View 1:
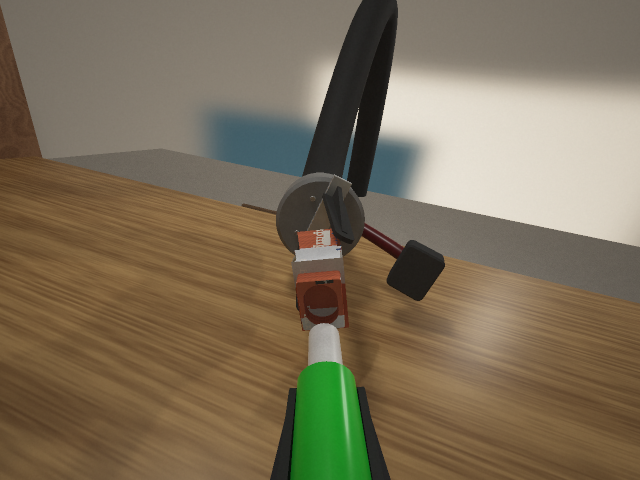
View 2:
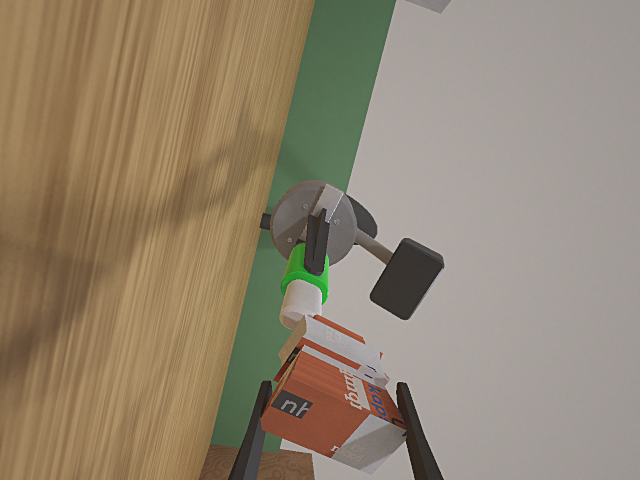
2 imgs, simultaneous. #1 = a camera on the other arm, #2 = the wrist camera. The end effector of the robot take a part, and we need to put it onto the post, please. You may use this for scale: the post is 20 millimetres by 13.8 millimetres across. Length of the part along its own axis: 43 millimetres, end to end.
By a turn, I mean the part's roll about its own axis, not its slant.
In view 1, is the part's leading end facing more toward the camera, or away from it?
Toward

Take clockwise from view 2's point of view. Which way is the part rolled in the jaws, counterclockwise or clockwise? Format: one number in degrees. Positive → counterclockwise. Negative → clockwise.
-32
